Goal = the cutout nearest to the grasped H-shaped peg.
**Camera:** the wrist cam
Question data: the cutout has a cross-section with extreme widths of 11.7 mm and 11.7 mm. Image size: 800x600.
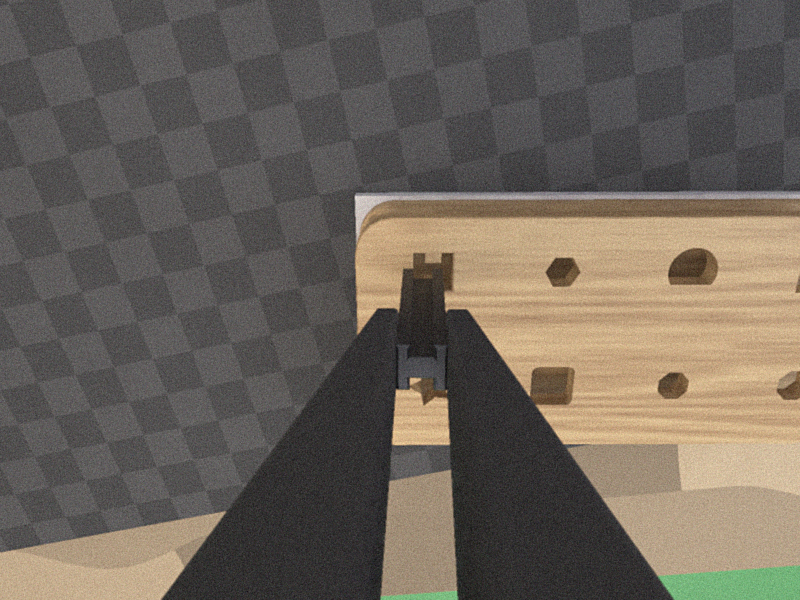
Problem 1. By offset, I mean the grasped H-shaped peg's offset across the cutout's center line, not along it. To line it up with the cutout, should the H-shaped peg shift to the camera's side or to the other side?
the camera's side
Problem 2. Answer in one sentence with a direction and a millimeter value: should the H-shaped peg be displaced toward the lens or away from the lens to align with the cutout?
It should be displaced 1.9 mm toward the lens.
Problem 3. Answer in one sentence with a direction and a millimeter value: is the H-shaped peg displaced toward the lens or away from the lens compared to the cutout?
It is displaced 1.9 mm away from the lens.
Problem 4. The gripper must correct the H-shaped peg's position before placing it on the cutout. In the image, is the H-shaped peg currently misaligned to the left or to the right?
To the left
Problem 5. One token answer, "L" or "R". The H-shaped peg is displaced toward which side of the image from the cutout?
L
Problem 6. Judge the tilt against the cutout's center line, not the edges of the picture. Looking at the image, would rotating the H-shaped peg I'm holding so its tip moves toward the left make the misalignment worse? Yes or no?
No
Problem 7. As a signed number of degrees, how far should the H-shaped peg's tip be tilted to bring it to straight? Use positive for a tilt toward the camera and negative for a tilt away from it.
-2°
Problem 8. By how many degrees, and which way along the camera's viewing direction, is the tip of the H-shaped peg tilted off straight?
2° toward the camera
